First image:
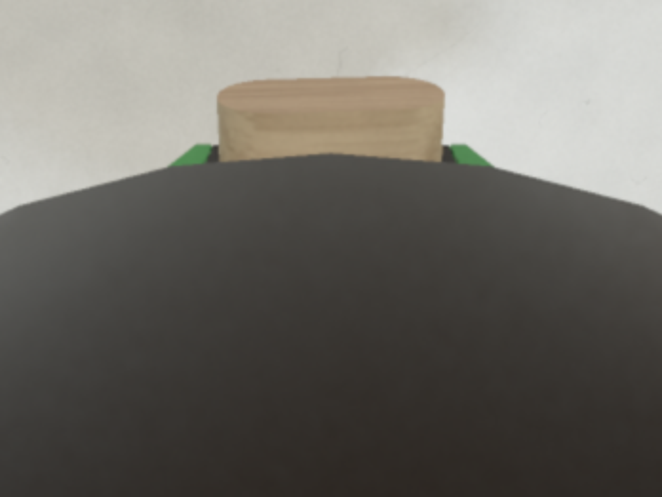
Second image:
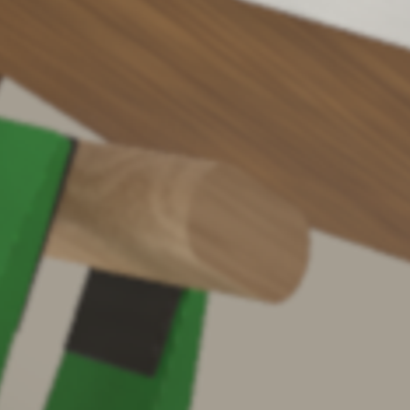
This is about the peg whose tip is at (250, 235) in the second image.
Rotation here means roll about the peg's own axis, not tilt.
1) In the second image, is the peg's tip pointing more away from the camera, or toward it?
toward

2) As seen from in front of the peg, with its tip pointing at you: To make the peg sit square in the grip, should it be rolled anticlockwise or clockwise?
anticlockwise
